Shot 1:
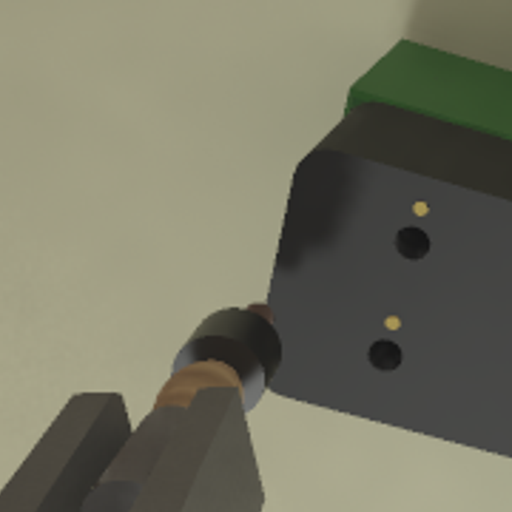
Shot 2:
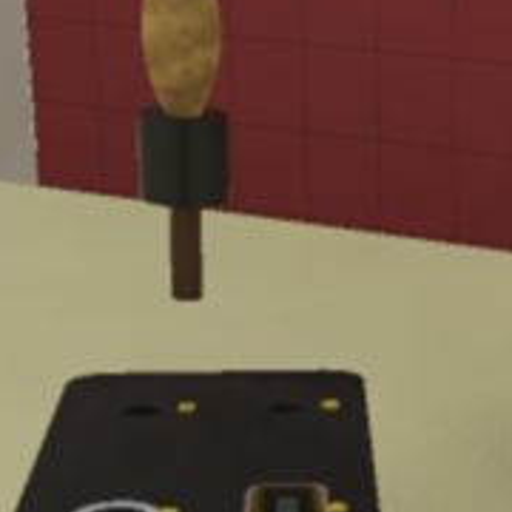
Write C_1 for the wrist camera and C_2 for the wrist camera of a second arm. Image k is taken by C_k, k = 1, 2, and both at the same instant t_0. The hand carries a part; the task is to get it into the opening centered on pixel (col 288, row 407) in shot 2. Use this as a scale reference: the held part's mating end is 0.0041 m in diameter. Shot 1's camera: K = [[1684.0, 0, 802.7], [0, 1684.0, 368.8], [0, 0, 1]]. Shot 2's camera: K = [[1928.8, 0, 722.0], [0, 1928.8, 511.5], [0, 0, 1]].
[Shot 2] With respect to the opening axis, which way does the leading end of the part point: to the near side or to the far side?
far side
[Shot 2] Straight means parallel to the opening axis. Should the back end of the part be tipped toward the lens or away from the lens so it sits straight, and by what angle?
Away from the lens, 3.3°
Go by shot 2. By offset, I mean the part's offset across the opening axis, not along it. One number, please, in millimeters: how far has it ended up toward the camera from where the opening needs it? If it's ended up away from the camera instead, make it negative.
-17 mm
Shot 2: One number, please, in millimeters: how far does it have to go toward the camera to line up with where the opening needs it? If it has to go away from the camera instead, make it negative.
+17 mm
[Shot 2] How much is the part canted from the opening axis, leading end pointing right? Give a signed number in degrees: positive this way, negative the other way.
-1.8
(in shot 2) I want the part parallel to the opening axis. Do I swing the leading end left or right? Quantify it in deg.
right, 1.8 degrees
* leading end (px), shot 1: [258, 316]
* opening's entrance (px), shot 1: [412, 243]
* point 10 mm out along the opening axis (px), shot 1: [398, 264]
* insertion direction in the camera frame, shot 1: [-0.03, -0.36, 0.93]
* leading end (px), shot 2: [187, 297]
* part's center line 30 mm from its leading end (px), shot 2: [182, 65]
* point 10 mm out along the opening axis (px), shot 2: [285, 330]
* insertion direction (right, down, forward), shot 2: [-0.04, 0.94, 0.34]
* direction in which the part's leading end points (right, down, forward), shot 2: [-0.09, 0.92, 0.38]
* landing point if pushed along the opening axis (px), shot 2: [191, 373]
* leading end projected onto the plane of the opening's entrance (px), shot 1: [278, 292]
